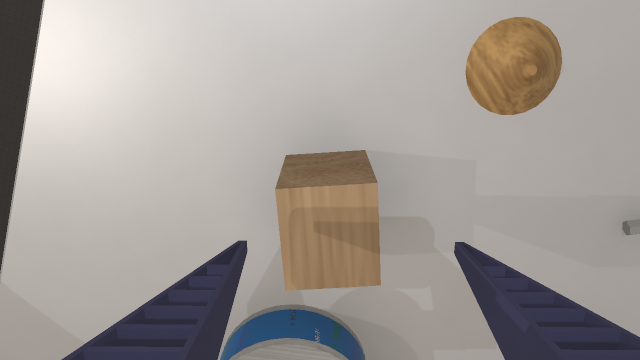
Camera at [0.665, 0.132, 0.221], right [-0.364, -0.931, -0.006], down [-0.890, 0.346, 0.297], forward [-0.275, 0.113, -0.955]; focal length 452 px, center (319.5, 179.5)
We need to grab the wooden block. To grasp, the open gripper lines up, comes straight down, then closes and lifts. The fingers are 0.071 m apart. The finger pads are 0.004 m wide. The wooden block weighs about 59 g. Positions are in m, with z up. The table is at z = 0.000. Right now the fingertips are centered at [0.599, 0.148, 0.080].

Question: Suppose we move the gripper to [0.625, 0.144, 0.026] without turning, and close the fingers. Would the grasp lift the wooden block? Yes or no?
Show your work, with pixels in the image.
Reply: Open fingertips: [250, 138] and [411, 139]
Their height above the table: 0.026 m
Way in: clear.
Between the pads: nothing. They close 0.009 m to the side of it.
Answer: No

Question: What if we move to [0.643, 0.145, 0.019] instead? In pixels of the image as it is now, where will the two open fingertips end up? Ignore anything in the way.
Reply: [233, 98] and [393, 99]
